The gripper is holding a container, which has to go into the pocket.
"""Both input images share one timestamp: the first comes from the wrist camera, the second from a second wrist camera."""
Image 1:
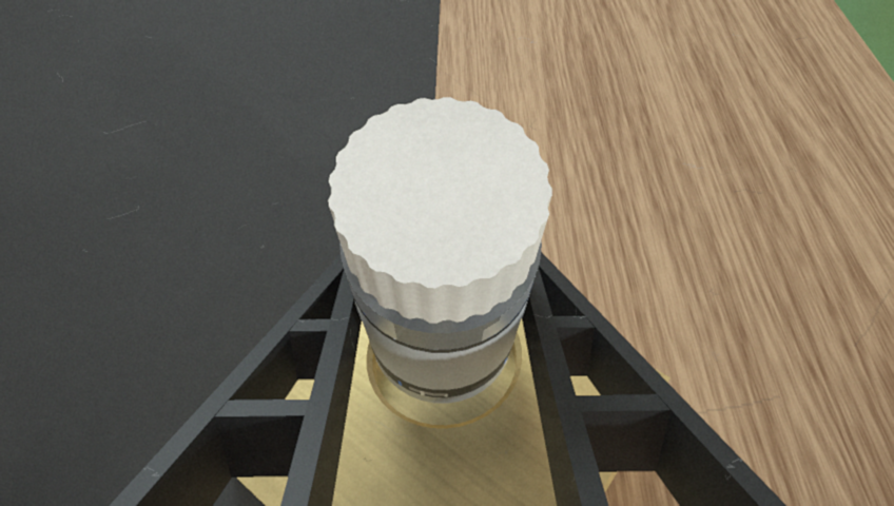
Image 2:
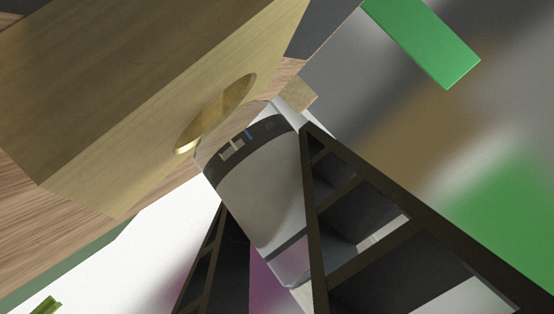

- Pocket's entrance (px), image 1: (443, 353)
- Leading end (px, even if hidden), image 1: (442, 335)
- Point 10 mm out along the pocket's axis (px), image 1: (440, 329)
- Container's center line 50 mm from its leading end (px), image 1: (440, 220)
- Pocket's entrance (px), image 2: (216, 114)
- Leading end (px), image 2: (230, 127)
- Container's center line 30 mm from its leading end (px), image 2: (291, 208)
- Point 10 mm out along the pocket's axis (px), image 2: (239, 138)
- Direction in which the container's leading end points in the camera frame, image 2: [-0.60, -0.78, 0.18]
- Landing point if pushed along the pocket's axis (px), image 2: (217, 114)
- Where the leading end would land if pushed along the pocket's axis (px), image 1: (443, 349)
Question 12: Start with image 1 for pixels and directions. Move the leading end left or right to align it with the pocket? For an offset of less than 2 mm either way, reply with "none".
none
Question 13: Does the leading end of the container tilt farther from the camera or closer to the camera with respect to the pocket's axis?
Farther
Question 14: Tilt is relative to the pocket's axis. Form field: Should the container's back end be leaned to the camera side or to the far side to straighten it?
The back end should be leaned 12° to the far side.
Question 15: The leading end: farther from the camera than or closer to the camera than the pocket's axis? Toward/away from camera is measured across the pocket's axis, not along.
Farther
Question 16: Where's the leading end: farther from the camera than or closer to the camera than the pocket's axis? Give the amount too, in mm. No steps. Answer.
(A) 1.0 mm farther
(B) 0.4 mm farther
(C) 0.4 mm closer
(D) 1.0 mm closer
A
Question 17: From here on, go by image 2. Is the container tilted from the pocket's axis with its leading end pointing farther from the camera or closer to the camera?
Farther
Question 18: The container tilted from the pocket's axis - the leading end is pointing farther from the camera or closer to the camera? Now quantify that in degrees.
Farther, 10 degrees
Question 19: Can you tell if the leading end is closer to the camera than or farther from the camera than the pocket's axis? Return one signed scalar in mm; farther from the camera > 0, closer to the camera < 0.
+0.9
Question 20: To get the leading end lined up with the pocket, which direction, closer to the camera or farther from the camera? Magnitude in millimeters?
Closer, 0.9 mm
